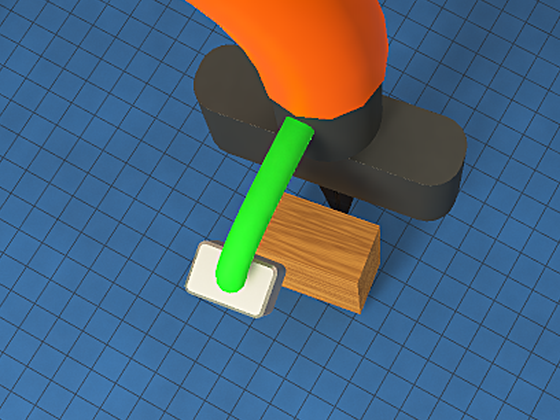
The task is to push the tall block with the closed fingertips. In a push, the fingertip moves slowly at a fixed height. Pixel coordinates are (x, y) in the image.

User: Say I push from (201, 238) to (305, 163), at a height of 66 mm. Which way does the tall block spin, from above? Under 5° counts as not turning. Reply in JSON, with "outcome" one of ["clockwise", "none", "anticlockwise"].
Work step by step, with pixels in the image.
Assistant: In the image, it goes mostly right.
The center of mass is at (316, 253). Projected to the push's height, it's at (312, 237).
The push's line passes above the center of mass.
Pushing right, above the center of mass, turns it clockwise.
Answer: {"outcome": "clockwise"}
